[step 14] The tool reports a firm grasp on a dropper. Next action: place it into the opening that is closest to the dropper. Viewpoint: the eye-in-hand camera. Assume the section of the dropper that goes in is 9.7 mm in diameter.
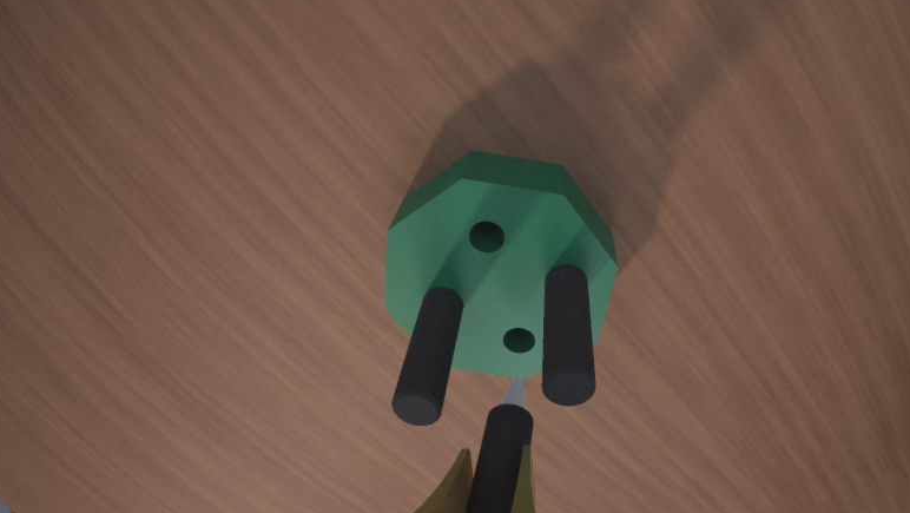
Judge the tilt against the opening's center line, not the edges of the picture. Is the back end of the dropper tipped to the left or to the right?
left
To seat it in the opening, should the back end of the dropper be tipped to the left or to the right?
right
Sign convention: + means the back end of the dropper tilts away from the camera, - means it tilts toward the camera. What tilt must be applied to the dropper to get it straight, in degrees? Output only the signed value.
+2
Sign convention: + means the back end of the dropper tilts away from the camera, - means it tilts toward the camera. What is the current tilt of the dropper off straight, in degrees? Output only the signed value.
-2
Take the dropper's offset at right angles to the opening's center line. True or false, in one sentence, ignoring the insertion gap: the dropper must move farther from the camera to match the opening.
False, it must not move farther from the camera.
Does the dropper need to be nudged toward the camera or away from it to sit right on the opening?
Toward it
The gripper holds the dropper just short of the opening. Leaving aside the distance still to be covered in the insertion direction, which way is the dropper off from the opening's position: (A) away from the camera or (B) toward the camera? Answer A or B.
A
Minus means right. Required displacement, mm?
0.8 mm
